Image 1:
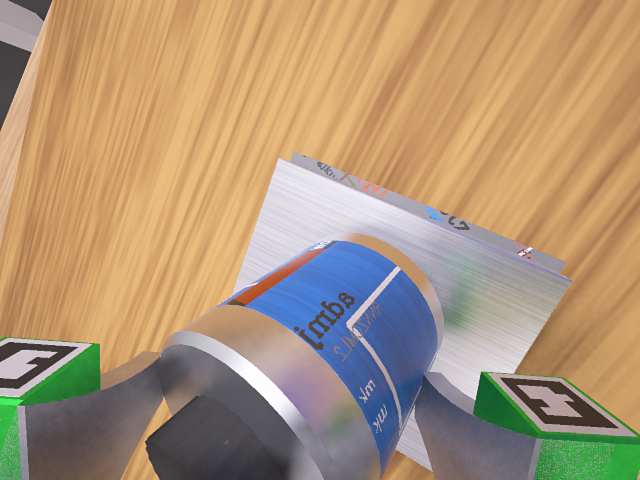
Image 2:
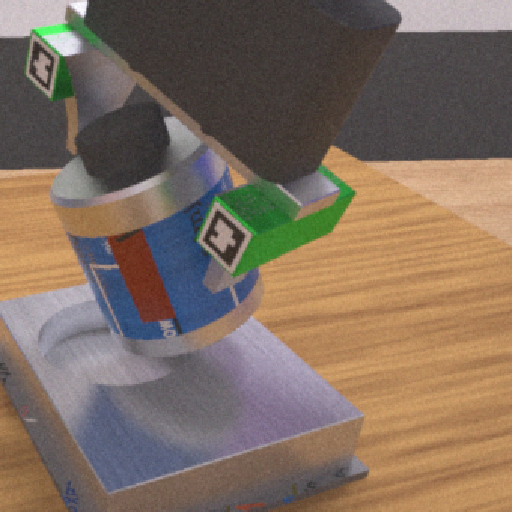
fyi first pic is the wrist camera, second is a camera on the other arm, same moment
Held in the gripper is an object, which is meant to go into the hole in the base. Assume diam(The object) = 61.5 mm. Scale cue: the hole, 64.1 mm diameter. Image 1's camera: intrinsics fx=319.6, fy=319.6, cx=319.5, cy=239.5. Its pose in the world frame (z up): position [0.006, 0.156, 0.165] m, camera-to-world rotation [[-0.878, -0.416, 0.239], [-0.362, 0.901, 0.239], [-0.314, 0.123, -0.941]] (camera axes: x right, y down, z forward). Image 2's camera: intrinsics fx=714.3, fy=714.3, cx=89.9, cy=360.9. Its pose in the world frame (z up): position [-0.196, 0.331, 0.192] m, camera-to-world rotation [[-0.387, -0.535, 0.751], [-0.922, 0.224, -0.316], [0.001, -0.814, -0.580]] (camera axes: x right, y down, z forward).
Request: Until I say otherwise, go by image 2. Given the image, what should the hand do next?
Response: Tilt the object's tail end 22° right, pivoting on its leading end. Shift the object 0.0283 m left and 0.0026 m to the far side. Then push it straight in.
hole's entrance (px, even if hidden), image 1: [319, 321]
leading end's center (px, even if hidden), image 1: [363, 304]
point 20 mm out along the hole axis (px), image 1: [304, 338]
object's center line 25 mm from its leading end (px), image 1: [329, 343]
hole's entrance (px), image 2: [115, 338]
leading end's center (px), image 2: [187, 310]
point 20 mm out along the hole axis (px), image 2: [116, 296]
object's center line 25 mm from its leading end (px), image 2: [167, 257]
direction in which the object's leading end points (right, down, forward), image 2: [0.38, 0.76, 0.53]
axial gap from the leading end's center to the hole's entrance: 0.0165 m
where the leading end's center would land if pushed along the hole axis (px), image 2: [184, 345]
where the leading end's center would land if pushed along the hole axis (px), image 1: [370, 292]
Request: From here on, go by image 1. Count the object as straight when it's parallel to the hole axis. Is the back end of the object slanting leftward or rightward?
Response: It slants leftward.
